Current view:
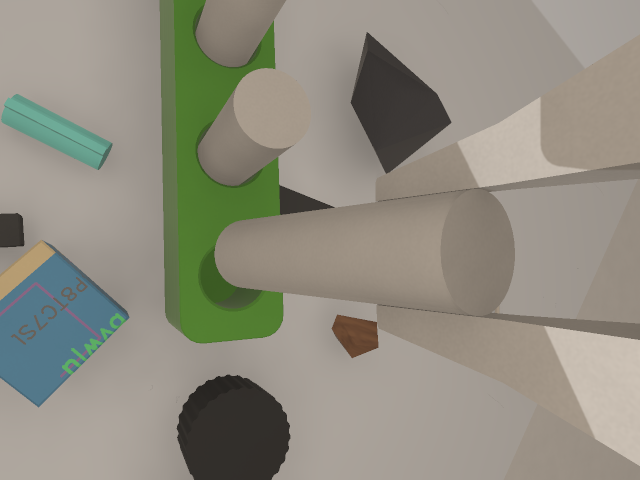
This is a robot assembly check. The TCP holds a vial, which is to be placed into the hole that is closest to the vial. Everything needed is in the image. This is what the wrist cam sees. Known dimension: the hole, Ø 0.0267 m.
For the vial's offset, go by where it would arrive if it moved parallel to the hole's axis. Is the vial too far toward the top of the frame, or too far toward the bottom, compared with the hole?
Too far toward the top
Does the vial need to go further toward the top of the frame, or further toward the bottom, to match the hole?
Further toward the bottom
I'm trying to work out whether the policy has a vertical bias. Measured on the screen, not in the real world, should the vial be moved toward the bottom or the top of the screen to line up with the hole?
Bottom
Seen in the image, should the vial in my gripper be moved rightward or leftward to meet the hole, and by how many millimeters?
Rightward, 0.9 mm
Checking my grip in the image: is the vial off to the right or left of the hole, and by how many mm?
Left, 0.9 mm
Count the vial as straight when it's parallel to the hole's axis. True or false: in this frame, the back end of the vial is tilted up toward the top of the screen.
False
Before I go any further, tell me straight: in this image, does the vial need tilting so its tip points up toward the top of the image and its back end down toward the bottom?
No
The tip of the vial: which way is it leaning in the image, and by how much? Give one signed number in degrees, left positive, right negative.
12.8°
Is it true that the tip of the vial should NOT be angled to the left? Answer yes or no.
yes
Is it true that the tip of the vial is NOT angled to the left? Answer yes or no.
no
